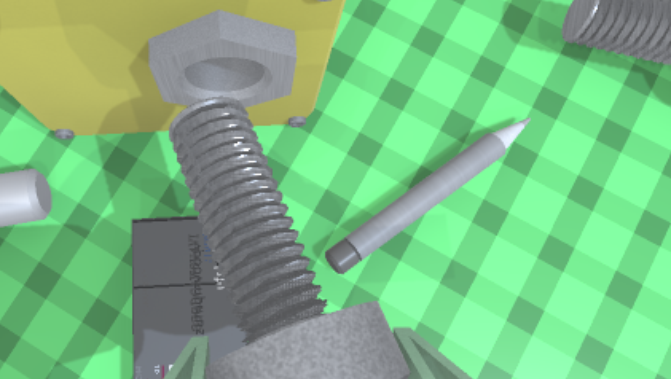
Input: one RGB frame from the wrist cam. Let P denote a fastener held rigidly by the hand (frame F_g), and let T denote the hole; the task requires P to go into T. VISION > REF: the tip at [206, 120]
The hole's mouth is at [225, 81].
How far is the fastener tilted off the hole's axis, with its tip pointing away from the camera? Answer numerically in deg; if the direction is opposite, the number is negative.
10
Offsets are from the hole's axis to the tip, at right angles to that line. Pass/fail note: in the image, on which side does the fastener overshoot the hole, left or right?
Left
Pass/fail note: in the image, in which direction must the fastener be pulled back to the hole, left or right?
Right
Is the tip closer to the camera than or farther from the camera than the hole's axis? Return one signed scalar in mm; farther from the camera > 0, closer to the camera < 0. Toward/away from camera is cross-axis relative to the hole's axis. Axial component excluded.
-7.6
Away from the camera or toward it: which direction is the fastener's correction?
Away from the camera.
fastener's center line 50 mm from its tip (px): [283, 316]
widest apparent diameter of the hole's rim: 80 px
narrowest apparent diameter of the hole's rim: 37 px
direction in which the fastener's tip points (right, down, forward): [-0.34, -0.88, 0.32]
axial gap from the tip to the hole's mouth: 13.9 mm
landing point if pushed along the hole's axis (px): [204, 67]
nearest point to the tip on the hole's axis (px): [227, 131]
